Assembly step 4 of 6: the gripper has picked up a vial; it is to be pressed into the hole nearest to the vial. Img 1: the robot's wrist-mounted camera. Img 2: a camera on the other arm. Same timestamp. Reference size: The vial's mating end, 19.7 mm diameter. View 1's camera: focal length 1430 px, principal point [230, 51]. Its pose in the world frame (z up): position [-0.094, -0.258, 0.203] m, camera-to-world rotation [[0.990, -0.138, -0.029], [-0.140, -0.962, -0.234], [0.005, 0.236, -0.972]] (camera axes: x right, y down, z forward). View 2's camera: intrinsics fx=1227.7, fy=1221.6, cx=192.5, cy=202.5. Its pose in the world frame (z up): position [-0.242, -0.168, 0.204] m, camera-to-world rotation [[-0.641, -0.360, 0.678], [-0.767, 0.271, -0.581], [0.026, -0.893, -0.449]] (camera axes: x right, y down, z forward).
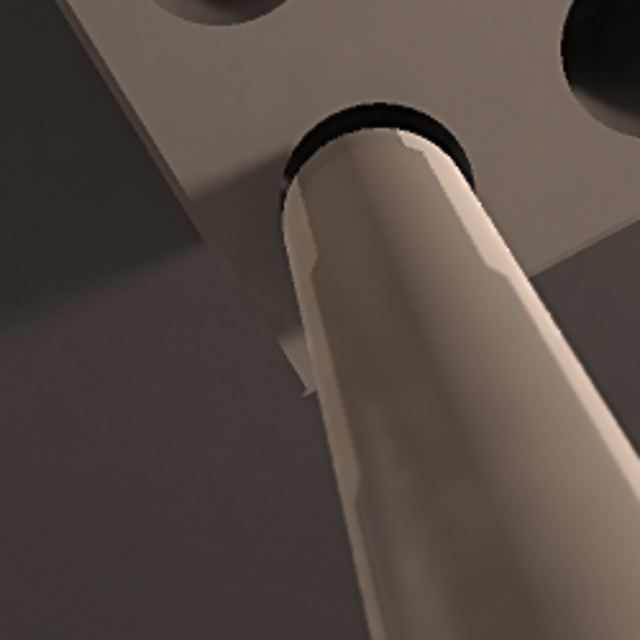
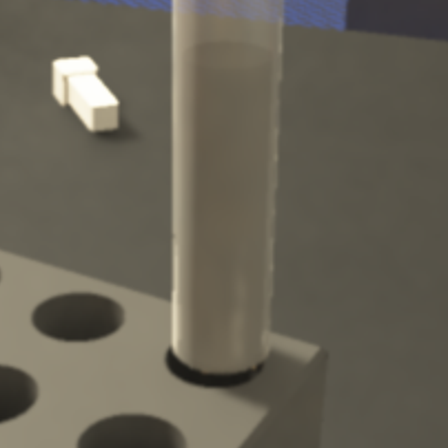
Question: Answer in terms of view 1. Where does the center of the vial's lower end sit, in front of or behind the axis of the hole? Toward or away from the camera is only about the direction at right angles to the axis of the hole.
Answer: behind
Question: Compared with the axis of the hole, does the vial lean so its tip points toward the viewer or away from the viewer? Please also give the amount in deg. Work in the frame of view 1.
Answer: 1 degree toward
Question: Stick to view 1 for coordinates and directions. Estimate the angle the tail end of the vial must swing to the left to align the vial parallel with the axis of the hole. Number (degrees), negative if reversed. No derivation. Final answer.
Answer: 2
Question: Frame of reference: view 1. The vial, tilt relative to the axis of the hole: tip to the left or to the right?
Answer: left
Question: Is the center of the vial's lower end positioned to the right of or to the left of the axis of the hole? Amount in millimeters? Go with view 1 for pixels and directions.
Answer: 0.7 mm left
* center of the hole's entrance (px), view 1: [377, 196]
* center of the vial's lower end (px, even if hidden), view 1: [375, 215]
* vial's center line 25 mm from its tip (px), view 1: [416, 316]
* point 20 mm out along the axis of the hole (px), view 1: [400, 269]
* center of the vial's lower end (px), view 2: [221, 350]
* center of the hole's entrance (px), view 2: [214, 359]
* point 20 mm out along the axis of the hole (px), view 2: [217, 276]
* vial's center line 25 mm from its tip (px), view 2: [223, 242]
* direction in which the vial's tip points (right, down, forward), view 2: [-0.01, 0.91, 0.42]
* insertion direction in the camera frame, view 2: [-0.03, 0.89, 0.45]
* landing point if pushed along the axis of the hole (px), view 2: [220, 358]
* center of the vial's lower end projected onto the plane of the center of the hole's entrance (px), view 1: [374, 209]
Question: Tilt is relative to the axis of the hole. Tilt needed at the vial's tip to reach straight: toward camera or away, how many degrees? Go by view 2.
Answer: Away, 2°
